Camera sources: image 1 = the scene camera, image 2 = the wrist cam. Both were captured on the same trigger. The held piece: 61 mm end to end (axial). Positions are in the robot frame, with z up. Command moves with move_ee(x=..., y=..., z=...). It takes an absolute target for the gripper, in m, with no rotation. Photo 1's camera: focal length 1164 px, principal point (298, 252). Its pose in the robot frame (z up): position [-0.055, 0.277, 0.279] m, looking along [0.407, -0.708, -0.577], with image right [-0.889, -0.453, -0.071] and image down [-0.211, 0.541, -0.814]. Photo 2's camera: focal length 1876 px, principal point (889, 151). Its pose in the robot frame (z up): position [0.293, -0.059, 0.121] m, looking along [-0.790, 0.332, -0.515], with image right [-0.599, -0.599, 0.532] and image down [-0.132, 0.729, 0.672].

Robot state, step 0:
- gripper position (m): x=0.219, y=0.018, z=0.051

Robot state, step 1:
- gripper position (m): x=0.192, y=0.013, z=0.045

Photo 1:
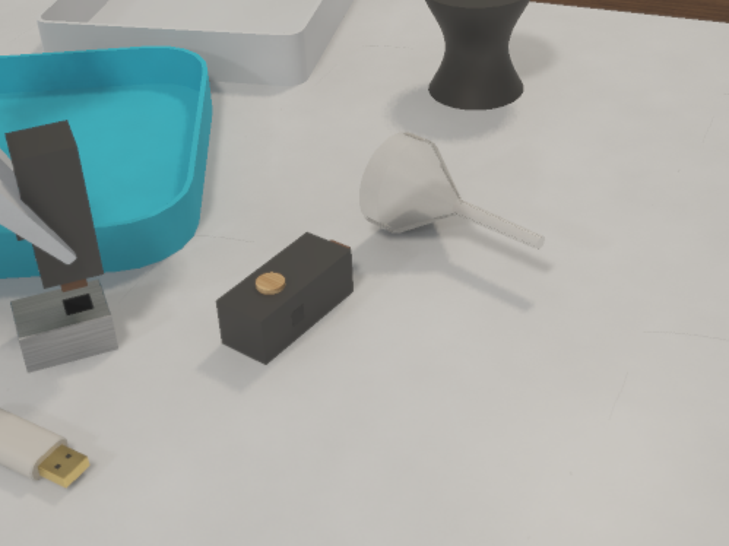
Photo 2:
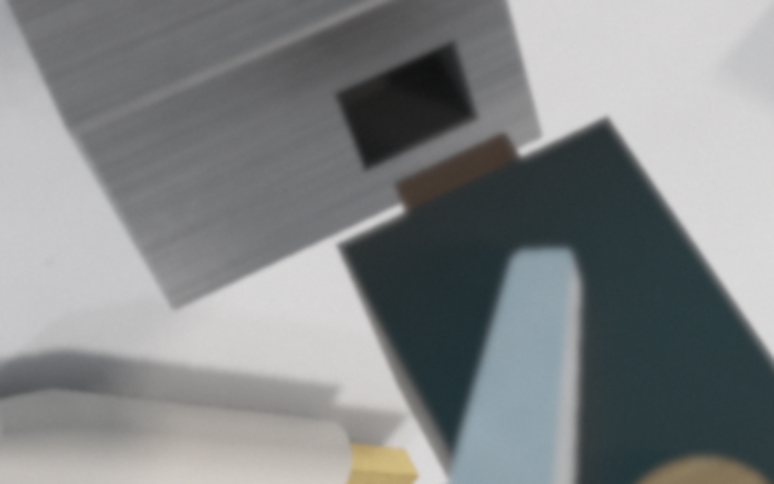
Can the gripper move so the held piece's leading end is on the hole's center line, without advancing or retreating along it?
move_ee(x=0.192, y=0.013, z=0.045)
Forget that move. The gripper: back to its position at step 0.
move_ee(x=0.219, y=0.018, z=0.051)
